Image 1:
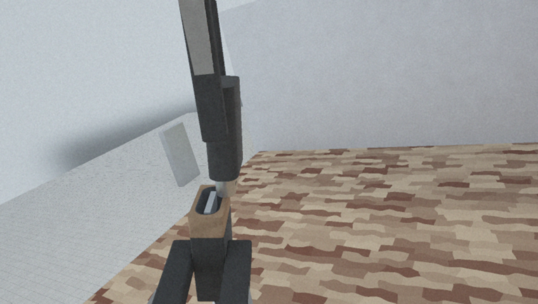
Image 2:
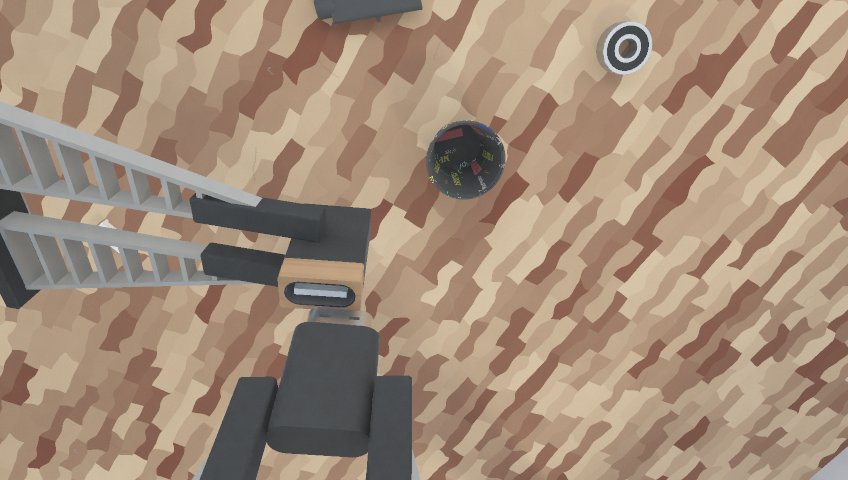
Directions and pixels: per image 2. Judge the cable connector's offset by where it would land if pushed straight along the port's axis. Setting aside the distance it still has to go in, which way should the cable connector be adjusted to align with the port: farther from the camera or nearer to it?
Nearer

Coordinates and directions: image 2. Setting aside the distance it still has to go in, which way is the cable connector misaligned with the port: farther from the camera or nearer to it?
Farther

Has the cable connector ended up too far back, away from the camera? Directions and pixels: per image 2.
Yes

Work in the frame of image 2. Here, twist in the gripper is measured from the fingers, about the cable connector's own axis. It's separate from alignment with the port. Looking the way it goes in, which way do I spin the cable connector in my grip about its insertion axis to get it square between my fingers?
Counterclockwise

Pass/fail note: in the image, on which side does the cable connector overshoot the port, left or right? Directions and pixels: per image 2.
Right
